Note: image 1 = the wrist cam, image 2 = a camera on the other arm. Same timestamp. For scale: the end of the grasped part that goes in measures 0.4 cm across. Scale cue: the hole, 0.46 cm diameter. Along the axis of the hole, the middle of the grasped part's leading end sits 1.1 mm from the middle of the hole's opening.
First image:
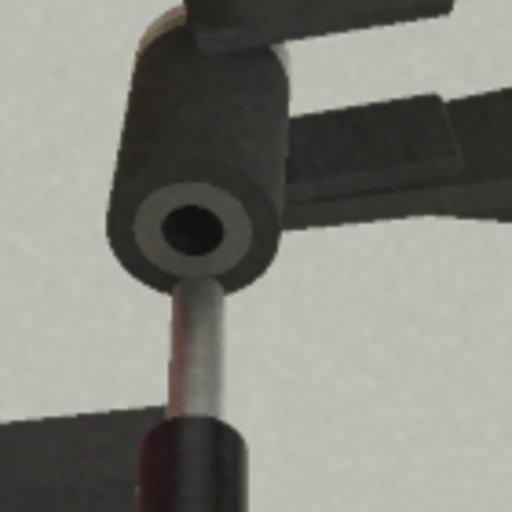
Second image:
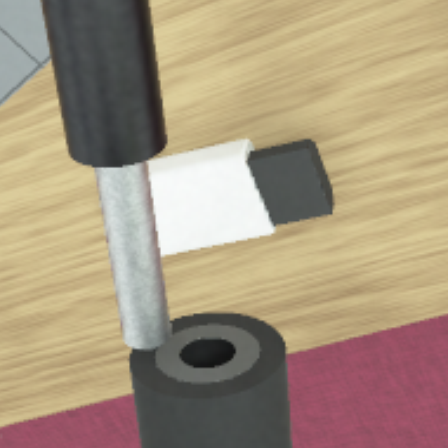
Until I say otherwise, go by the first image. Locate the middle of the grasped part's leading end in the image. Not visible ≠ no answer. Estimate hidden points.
(199, 292)

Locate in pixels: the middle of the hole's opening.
(193, 230)

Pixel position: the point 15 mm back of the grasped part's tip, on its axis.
(195, 425)

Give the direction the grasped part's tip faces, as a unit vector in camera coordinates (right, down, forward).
[-0.02, -0.66, 0.75]

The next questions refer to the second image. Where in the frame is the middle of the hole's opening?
(207, 353)

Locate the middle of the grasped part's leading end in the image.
(148, 340)

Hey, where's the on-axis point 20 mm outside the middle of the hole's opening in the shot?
(184, 127)

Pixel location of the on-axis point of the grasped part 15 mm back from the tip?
(123, 180)

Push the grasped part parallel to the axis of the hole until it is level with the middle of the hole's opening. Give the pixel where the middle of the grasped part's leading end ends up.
(149, 351)

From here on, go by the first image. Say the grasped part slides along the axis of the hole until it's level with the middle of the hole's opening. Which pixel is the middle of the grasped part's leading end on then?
(200, 283)

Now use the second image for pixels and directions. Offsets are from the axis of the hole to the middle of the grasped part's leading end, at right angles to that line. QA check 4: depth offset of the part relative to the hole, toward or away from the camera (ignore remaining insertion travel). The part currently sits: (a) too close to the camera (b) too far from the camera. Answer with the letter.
b

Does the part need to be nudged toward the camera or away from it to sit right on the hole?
Toward it

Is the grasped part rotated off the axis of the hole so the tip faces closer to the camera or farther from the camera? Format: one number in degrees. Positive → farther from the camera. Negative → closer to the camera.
3
